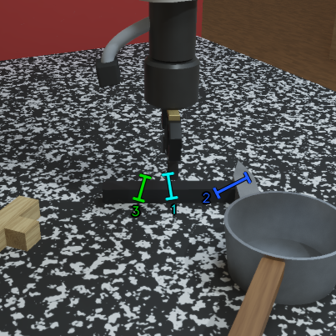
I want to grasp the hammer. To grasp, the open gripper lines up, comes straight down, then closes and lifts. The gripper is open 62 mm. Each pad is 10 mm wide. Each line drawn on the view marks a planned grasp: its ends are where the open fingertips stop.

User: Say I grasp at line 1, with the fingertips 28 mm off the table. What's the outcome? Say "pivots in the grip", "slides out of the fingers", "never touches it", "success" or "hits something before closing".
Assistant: never touches it
